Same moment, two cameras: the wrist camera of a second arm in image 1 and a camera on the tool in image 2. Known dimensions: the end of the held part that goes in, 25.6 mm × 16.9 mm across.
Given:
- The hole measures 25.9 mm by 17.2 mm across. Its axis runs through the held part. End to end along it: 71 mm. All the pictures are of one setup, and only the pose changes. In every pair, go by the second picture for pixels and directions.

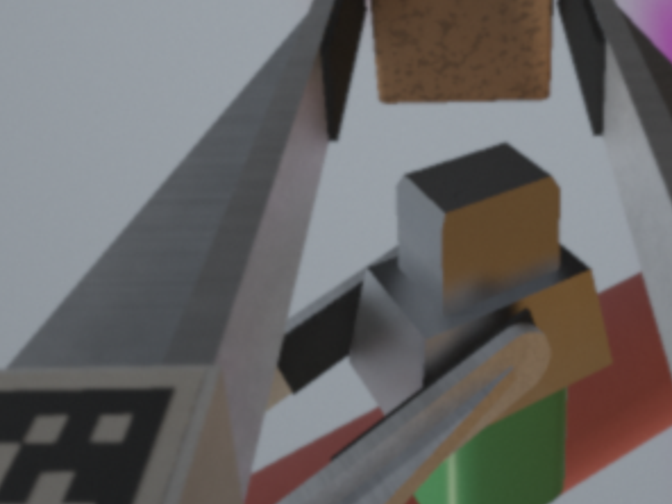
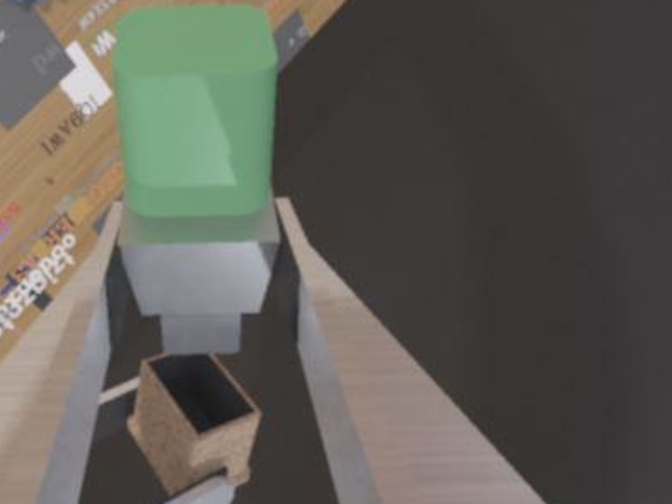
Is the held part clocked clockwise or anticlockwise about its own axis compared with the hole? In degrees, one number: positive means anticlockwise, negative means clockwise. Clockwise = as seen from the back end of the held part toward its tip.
-31
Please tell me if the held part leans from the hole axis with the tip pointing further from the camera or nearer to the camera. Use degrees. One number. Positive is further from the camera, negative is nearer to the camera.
8
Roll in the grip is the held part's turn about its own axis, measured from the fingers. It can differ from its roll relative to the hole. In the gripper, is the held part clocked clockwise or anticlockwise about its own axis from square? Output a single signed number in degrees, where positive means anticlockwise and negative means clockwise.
0
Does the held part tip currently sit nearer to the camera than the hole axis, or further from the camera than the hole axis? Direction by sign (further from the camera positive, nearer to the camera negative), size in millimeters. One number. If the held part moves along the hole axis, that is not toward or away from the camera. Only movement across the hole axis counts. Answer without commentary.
0

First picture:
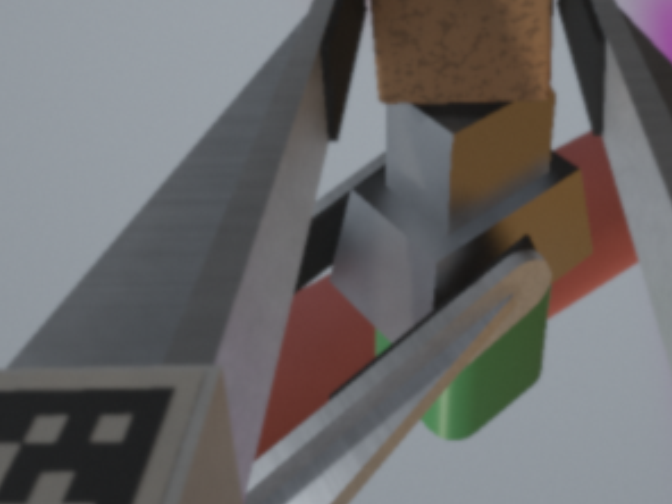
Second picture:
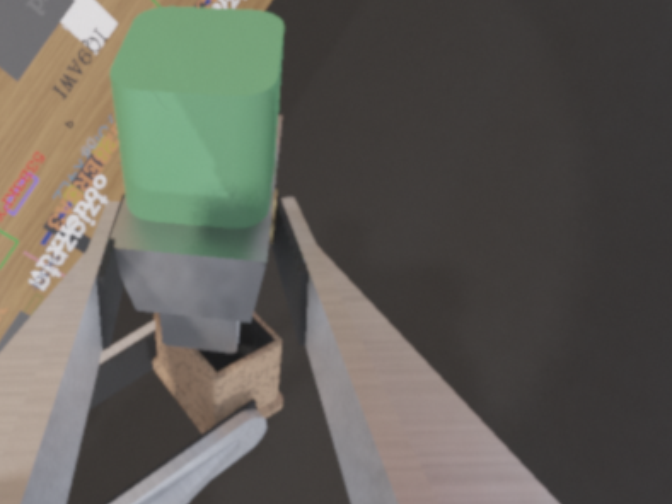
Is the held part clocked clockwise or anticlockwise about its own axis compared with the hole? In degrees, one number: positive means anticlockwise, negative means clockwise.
-42
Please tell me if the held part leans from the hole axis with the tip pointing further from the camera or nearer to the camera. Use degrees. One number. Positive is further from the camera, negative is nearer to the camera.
4
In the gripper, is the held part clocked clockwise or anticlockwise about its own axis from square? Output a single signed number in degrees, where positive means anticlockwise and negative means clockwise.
-10
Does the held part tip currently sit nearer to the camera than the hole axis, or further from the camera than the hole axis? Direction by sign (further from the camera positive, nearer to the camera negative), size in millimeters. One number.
1

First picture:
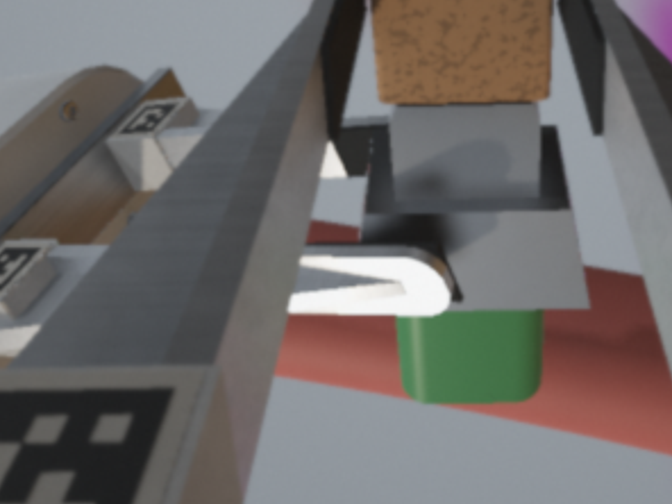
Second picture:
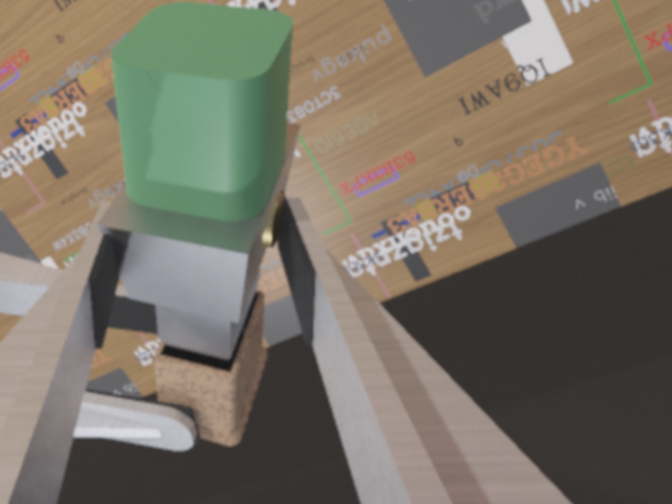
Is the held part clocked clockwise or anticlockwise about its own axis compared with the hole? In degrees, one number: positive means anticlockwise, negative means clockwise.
0
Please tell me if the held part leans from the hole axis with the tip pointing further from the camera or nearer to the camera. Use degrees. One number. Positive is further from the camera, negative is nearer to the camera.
0
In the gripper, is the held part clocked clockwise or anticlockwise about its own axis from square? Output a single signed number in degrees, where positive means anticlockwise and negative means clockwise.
-19
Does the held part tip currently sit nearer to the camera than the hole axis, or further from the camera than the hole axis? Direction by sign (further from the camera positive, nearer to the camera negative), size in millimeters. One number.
0
